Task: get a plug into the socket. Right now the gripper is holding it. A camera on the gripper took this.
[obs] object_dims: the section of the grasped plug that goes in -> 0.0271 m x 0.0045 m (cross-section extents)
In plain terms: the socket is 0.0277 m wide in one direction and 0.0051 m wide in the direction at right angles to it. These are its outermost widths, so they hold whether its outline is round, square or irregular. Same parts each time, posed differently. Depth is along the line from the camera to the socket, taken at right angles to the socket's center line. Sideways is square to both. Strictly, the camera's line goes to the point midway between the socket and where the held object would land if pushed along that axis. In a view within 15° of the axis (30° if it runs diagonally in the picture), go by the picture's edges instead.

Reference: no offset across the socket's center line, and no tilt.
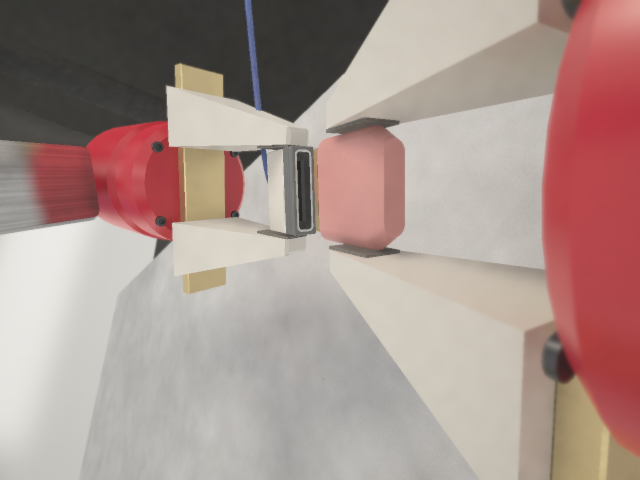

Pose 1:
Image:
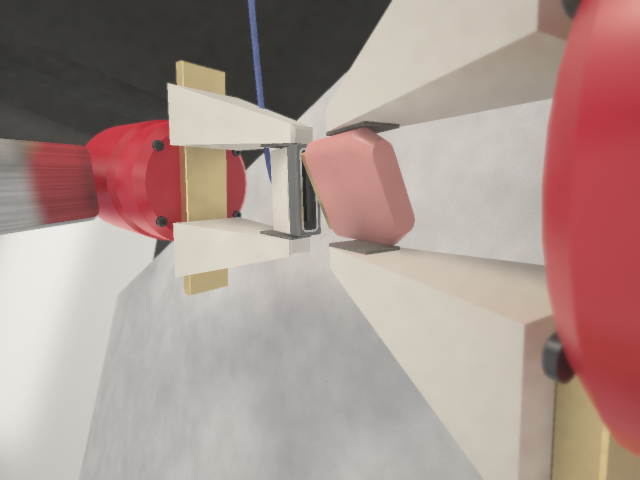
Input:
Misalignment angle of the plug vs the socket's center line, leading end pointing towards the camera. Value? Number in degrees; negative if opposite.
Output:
0.0
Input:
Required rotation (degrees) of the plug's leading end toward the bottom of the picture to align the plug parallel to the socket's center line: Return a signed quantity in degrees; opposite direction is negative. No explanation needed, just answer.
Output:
0.0
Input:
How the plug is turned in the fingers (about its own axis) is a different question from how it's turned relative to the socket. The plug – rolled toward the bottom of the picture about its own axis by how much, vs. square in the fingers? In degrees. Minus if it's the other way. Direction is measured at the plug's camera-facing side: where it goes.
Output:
22.6
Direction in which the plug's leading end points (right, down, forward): [-0.50, -0.09, 0.86]

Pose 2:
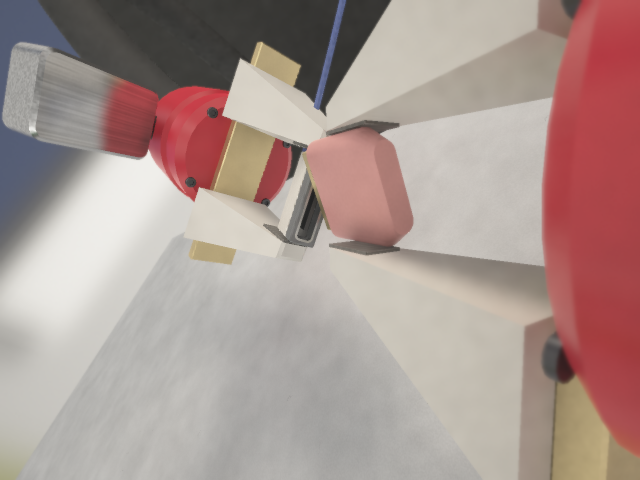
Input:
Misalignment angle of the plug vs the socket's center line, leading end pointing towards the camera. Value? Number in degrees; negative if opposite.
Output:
10.5
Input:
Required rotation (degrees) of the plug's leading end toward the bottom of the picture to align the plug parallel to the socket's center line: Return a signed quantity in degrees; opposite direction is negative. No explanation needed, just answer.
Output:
-10.5
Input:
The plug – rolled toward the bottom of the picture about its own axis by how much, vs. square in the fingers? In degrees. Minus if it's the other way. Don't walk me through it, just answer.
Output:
19.5
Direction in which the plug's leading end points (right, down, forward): [-0.50, -0.09, 0.86]

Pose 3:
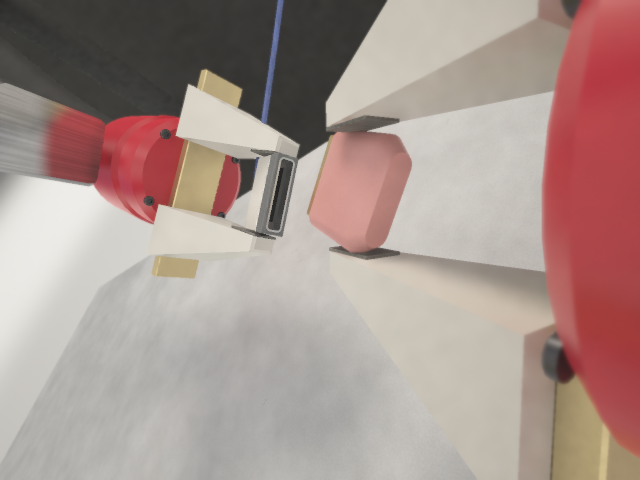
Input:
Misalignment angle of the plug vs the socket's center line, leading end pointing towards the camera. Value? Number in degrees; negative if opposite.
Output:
-3.4
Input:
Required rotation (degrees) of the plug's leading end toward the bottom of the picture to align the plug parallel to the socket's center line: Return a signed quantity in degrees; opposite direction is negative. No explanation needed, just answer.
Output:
12.5
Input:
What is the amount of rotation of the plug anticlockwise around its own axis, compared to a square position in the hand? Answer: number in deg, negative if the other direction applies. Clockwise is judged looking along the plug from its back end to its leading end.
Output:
-15.0
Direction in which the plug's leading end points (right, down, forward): [-0.43, -0.30, 0.85]

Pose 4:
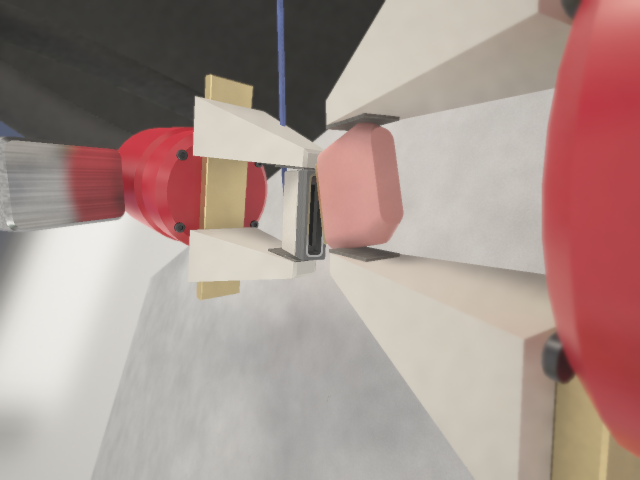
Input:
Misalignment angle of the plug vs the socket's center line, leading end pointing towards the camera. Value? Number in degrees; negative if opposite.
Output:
-2.6
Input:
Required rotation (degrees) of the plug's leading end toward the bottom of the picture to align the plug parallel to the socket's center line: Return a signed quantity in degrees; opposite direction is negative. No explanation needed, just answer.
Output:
-13.9
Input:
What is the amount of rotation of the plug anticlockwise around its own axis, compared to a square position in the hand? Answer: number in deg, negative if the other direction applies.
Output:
-0.1
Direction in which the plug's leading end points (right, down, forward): [-0.40, 0.11, 0.91]

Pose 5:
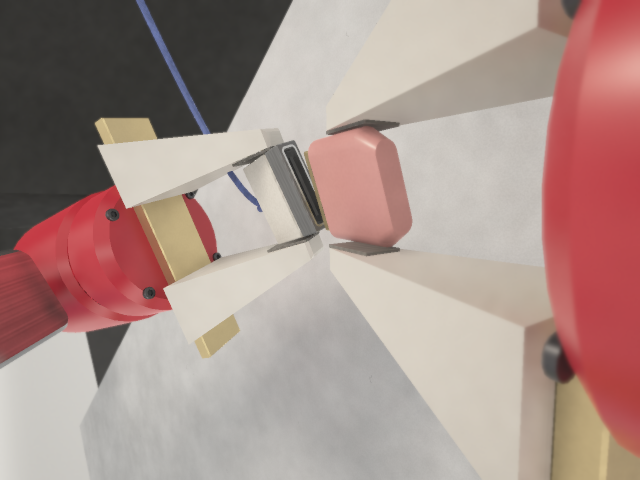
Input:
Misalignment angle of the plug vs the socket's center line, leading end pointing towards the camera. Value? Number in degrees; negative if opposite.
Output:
-16.8
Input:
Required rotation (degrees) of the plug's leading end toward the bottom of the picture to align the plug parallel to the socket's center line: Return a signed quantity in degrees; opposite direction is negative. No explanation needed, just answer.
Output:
11.0
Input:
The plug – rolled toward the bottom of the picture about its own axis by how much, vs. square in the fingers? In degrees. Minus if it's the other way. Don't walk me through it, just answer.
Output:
16.7
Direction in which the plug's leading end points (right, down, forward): [-0.50, -0.09, 0.86]

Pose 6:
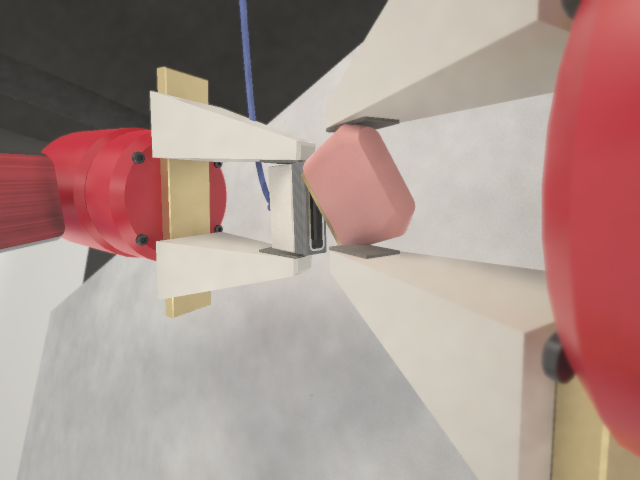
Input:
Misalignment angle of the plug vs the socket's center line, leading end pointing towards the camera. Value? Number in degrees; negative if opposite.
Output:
-14.4
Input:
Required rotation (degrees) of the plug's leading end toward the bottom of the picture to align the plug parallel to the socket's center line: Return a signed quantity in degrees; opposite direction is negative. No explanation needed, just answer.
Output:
-14.7
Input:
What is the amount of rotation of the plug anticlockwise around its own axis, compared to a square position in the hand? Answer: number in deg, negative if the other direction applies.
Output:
21.9
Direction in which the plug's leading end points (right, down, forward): [-0.40, 0.18, 0.90]

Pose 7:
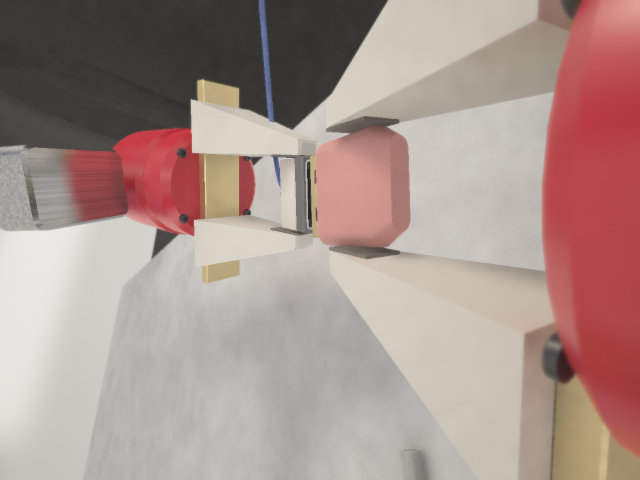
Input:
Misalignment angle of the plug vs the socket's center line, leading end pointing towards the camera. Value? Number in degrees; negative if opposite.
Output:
5.2
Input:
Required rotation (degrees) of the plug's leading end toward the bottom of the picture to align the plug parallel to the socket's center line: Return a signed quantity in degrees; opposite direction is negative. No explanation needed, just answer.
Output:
-6.4
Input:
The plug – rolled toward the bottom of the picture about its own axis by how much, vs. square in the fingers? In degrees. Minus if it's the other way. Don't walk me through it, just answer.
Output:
-3.6
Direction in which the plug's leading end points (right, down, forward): [-0.58, 0.01, 0.82]
